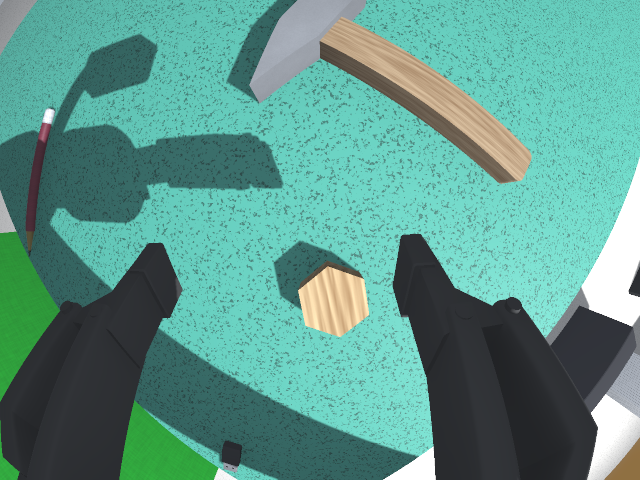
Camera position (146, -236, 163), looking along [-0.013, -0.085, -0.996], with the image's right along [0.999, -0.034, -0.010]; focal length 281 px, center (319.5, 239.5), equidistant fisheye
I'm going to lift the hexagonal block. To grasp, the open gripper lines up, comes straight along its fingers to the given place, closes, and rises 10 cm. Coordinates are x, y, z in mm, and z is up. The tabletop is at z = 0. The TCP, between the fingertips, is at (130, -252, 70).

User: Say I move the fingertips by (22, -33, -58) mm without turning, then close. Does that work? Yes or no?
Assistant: Yes
